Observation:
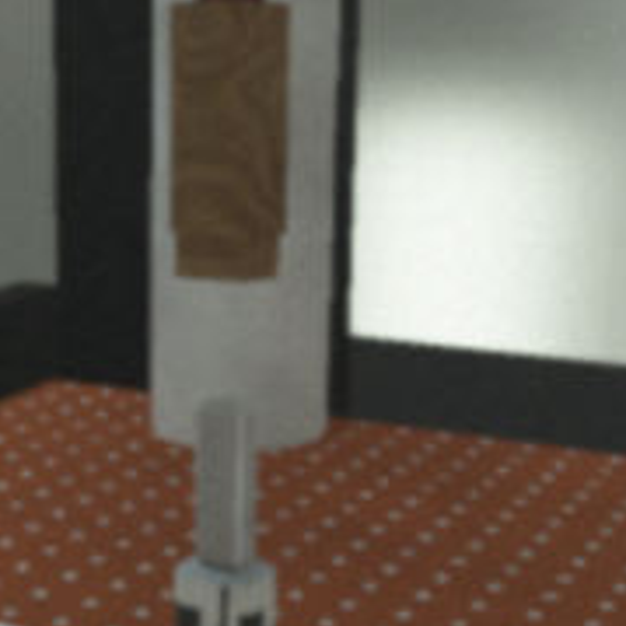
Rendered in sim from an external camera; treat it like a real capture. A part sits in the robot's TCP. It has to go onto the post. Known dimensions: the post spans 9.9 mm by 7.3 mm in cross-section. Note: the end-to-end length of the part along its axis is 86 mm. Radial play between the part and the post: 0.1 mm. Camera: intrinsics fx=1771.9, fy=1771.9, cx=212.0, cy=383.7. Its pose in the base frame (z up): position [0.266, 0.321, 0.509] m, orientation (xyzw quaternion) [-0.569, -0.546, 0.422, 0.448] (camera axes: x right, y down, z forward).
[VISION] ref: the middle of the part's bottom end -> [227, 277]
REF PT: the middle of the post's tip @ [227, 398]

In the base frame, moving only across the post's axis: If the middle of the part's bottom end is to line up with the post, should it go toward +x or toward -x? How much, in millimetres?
Hard to tell from this view: somewhere between 11.0 mm -x and 0.0 mm. I'd look again from closer, or from another side.

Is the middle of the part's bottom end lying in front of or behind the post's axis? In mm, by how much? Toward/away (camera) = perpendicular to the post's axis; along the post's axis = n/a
Unclear from this view: somewhere between 12.0 mm in front and 1.0 mm in front. A closer look or another angle would help.

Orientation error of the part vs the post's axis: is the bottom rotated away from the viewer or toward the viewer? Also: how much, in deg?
Toward, 5°

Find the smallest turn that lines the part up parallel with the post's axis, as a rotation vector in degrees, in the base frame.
[0, 5, 0]

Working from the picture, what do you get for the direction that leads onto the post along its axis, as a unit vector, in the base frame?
[0.00, 0.00, -1.00]

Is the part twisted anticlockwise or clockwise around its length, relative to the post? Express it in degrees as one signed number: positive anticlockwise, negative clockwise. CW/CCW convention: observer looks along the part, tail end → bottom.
0

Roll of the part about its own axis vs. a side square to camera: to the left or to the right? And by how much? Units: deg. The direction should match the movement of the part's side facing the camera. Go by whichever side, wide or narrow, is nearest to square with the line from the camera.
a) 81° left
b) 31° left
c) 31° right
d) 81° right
b
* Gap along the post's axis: 23.0 mm
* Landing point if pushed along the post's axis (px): [225, 401]
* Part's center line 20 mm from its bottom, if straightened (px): [228, 166]
